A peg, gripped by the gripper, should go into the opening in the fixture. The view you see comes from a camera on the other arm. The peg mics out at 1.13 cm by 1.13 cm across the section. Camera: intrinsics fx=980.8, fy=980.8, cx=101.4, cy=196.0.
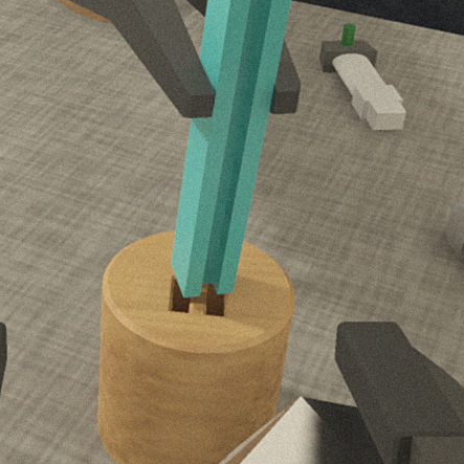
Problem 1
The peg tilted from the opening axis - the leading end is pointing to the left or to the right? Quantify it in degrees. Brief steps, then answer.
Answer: Leading end at (201, 277)
50 mm back along its center line: (233, 88)
If it were straight, that would be at (222, 77)
The difference has a component of 12.0 px to the right
At about 5.17 px/mm, that's 12.0 / 5.17 = 2.3 mm
Its top leans asin(2.3 / 50) = 3° that way, so its leading end points to the left
=> left, 3°

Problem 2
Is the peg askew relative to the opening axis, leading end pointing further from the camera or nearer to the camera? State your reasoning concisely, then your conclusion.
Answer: If it were straight, the peg would be seen about 52° from end-on
It's seen about 48° from end-on
Its top leans 52 - 48 = 4° nearer to the camera, so its leading end points further from the camera
=> further

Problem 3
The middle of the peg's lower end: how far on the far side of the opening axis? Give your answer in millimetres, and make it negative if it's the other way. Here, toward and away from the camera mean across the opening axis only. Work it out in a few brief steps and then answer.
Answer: Leading end at (201, 277), opening at (198, 295)
Gap along the axis ≈ 2.8 mm
Pushed straight in, it lands at (200, 287)
Its miss has a component of 8.2 px further from the camera
Scale that way ≈ 2.8 px/mm
Offset = 8.2 / 2.8 = 2.9 mm
=> 2.9

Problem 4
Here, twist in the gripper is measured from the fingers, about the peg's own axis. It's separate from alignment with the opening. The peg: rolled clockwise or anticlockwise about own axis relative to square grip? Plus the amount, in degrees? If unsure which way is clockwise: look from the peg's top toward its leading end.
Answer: anticlockwise, 4°

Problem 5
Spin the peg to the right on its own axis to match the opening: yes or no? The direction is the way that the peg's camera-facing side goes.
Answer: no

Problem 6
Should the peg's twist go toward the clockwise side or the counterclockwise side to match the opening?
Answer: clockwise

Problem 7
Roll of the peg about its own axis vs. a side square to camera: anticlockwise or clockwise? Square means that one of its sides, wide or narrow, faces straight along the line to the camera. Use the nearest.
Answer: anticlockwise
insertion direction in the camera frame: [-0.03, 0.83, 0.56]
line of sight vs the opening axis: 51°
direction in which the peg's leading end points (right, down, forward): [-0.06, 0.78, 0.62]
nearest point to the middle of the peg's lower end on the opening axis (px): (199, 285)
